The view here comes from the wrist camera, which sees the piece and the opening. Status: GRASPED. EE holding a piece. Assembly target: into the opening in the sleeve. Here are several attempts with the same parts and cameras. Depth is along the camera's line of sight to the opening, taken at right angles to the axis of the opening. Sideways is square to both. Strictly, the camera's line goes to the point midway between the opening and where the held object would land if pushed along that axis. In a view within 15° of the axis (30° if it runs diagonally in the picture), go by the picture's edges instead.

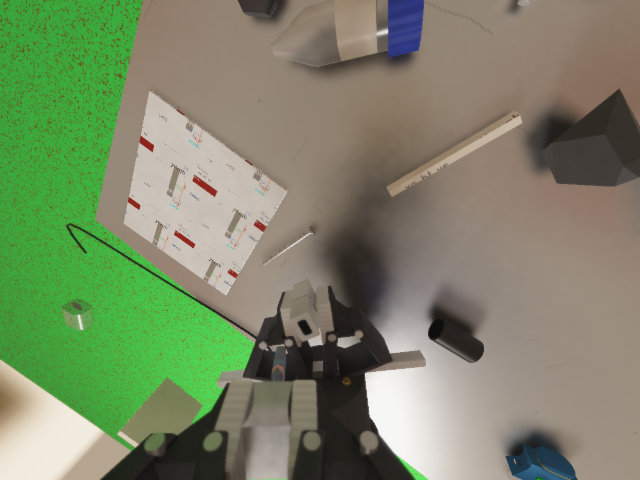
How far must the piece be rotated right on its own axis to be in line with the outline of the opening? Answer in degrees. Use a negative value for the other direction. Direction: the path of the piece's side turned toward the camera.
-25
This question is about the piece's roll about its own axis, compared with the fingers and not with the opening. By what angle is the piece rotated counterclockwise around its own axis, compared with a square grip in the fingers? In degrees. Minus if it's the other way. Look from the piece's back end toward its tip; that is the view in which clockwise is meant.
0
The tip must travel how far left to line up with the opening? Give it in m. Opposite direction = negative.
-0.0102
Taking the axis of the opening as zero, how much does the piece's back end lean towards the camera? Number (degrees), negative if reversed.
6
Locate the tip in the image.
(281, 354)
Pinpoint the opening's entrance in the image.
(304, 327)
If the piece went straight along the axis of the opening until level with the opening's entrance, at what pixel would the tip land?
(283, 335)

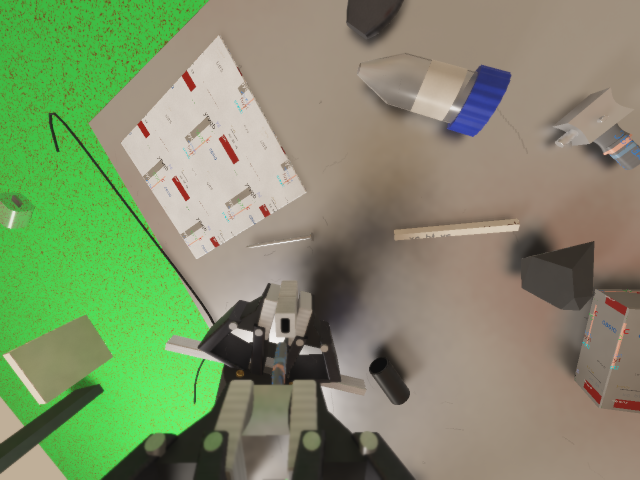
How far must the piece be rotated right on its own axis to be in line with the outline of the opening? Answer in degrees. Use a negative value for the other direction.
0
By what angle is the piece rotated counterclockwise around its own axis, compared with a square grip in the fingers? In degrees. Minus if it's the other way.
0
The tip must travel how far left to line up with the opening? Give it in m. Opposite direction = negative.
0.0000
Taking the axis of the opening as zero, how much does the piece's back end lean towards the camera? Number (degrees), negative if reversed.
0
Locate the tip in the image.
(282, 349)
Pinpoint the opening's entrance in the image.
(285, 325)
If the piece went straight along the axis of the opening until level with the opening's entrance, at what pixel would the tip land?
(285, 325)

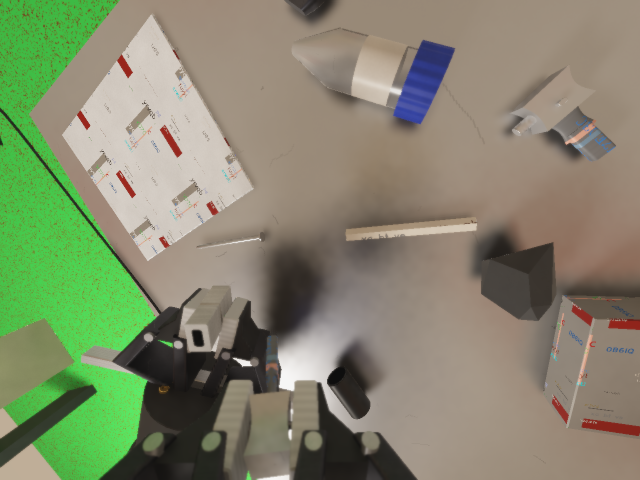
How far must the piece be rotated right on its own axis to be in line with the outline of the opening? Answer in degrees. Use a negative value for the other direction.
0
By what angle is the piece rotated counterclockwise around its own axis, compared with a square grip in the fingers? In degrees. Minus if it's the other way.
-1
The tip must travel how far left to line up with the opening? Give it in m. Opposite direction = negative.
0.0312
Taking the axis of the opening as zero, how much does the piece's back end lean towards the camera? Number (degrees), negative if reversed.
-9
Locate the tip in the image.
(272, 342)
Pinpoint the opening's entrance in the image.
(198, 338)
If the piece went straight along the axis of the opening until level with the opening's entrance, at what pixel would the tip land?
(273, 337)

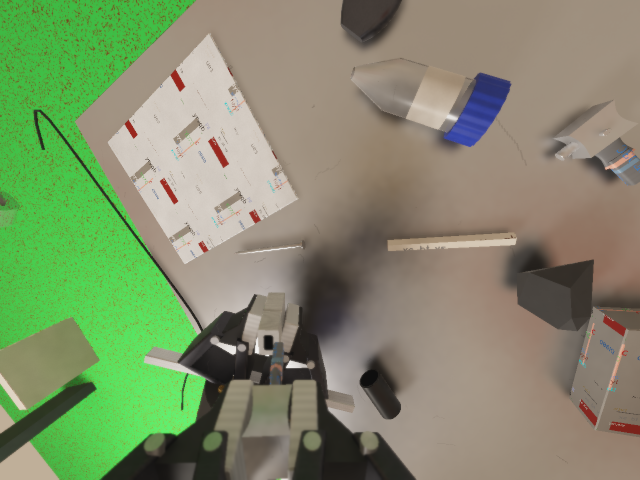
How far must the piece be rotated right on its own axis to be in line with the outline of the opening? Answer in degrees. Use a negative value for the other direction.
1
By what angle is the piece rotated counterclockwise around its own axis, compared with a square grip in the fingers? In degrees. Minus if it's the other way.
0
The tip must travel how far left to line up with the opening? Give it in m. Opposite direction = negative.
0.0054
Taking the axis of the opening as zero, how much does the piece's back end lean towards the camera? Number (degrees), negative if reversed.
0
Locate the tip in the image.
(278, 349)
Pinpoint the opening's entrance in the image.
(268, 342)
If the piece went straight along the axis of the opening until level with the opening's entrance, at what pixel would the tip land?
(280, 336)

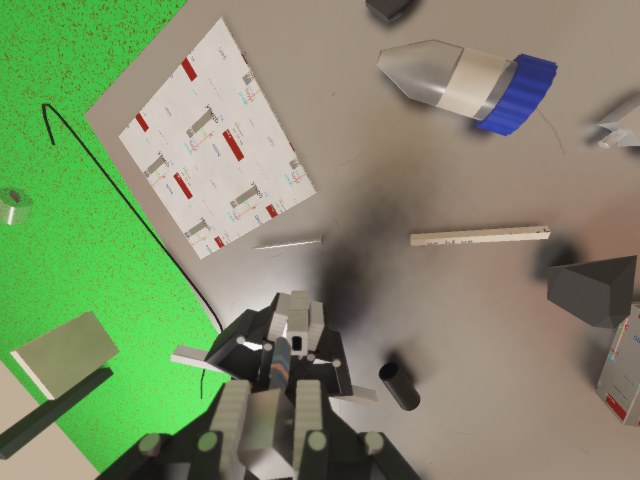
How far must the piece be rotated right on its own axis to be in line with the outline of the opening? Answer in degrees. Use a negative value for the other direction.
21
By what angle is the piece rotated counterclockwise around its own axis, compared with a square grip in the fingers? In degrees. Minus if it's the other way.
21
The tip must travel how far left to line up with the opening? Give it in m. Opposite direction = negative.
-0.0059
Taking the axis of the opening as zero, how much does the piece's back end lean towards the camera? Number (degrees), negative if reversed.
-7
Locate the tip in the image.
(284, 343)
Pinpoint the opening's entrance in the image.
(296, 343)
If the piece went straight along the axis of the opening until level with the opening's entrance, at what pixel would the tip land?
(285, 331)

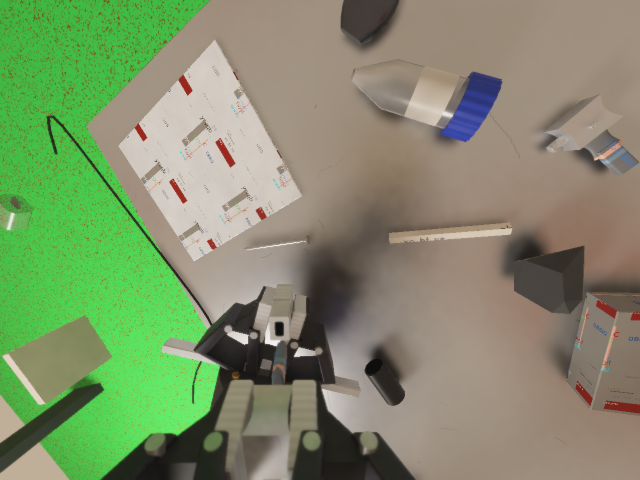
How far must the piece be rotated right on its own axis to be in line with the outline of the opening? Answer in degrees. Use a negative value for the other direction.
0
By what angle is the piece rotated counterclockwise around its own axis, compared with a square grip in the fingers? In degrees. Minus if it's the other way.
0
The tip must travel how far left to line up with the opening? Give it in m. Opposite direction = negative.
0.0028
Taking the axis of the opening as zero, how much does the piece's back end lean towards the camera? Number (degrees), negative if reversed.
0
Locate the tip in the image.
(282, 349)
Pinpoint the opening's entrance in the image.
(279, 329)
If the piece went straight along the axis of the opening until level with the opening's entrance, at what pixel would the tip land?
(285, 324)

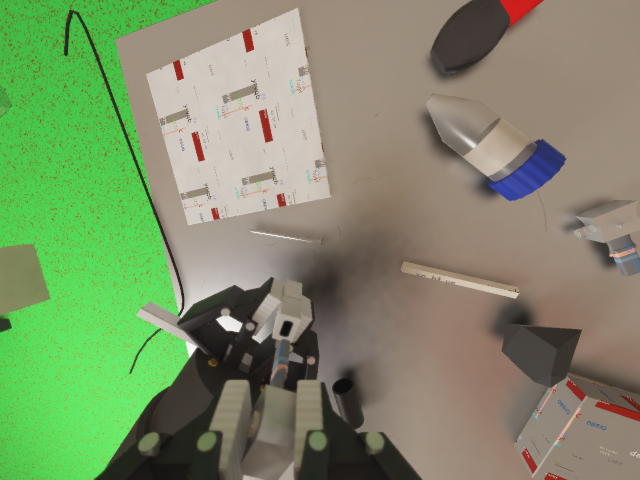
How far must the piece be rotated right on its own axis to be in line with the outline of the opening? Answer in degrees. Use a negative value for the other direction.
-5
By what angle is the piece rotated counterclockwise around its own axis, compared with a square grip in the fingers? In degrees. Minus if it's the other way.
-23
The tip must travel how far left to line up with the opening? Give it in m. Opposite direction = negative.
-0.0004
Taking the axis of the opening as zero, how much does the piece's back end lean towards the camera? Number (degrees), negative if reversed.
-6
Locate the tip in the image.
(283, 346)
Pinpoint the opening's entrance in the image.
(286, 328)
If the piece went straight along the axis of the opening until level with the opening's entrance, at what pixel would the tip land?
(284, 332)

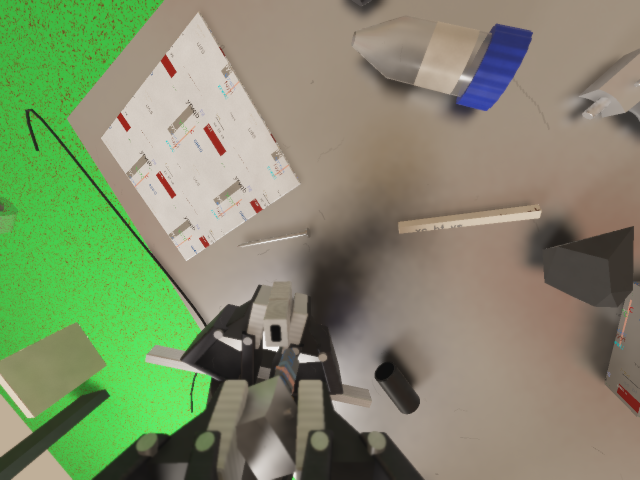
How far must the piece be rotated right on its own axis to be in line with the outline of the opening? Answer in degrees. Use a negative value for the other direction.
27
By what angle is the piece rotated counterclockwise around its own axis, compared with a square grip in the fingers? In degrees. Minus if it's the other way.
28
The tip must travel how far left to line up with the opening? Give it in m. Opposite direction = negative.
0.0084
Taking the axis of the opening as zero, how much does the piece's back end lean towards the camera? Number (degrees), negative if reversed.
7
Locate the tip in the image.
(291, 356)
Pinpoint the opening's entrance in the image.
(275, 333)
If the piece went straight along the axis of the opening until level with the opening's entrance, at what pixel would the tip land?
(292, 353)
